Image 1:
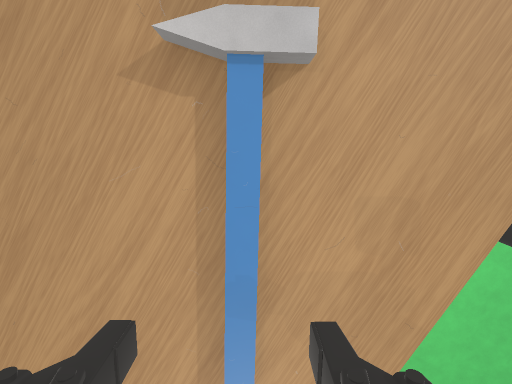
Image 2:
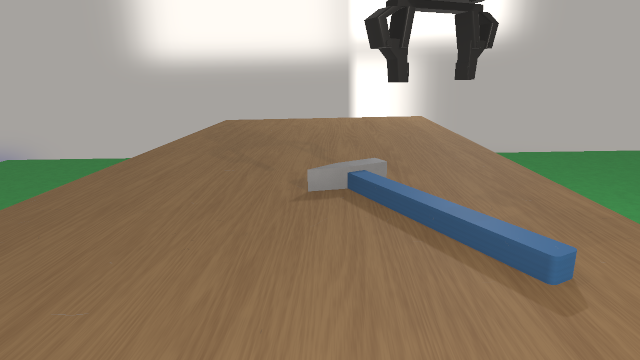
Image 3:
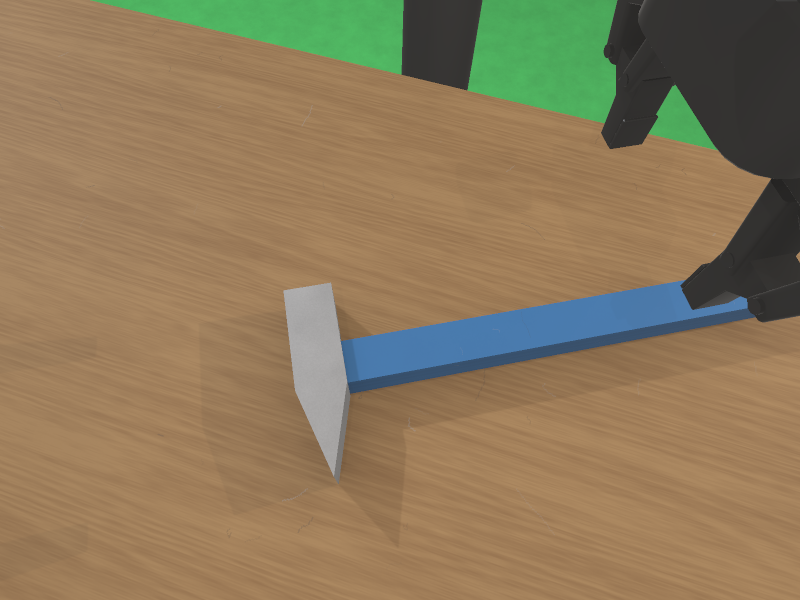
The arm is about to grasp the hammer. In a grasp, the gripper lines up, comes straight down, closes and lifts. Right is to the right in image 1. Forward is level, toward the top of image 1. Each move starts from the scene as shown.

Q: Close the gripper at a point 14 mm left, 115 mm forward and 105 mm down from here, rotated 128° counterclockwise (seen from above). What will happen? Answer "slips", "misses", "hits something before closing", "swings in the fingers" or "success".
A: hits something before closing

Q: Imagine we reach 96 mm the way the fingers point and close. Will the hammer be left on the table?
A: Yes

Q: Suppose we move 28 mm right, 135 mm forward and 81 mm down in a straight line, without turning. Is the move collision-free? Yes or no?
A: Yes

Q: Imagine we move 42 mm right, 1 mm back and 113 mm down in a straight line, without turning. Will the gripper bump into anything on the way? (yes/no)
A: yes
